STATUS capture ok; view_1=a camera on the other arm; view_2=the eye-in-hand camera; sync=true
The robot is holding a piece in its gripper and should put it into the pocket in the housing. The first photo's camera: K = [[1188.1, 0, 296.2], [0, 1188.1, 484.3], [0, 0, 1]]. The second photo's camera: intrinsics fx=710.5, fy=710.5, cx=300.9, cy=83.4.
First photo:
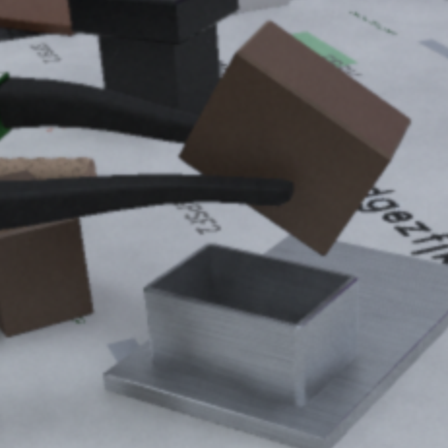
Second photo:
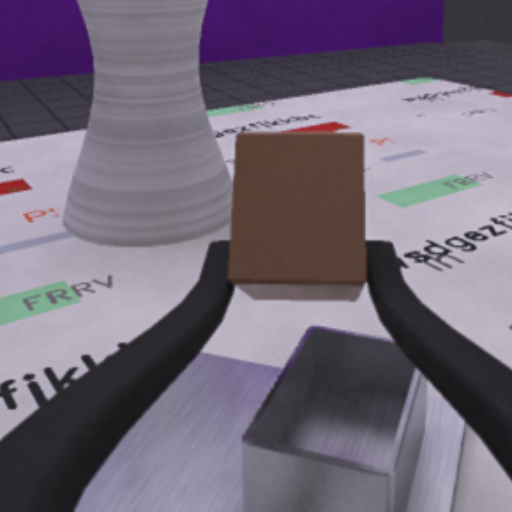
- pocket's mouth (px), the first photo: [250, 282]
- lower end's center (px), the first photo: [265, 188]
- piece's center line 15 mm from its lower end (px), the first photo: [298, 134]
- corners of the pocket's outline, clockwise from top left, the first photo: [149, 287], [210, 244], [351, 276], [296, 324]
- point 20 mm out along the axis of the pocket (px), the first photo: [245, 198]
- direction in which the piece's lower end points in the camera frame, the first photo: [-0.49, 0.62, 0.61]
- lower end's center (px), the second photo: [301, 293]
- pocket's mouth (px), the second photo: [344, 387]
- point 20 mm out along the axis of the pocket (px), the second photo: [345, 294]
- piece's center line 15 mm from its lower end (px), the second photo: [302, 217]
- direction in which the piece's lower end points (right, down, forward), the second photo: [-0.02, 0.93, -0.36]
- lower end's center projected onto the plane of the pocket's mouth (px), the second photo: [301, 379]
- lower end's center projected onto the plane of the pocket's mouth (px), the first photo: [269, 266]
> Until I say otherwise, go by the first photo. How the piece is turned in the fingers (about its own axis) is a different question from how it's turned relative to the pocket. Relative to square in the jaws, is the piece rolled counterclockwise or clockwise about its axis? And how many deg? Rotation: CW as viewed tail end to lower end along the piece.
2 deg clockwise
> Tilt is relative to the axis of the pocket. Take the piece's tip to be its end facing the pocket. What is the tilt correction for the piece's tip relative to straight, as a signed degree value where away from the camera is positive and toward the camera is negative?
-10°
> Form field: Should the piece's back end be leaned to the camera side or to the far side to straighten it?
The back end should be leaned 10° to the far side.
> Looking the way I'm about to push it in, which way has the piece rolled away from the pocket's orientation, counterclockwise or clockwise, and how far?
Counterclockwise, 16°.
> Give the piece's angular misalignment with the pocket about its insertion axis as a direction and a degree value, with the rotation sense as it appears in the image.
anticlockwise 16 deg
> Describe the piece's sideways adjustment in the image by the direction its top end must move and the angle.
Left, 31°
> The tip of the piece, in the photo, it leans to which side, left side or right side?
left
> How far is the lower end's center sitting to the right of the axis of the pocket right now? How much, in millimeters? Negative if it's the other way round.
4.6
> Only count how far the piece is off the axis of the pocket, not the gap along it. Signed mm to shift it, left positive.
4.6 mm
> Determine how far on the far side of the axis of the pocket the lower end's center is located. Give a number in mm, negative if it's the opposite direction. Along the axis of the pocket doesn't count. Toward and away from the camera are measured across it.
7.6
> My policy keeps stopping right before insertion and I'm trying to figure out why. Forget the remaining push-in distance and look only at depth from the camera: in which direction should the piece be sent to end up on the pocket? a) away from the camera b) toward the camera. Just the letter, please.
b
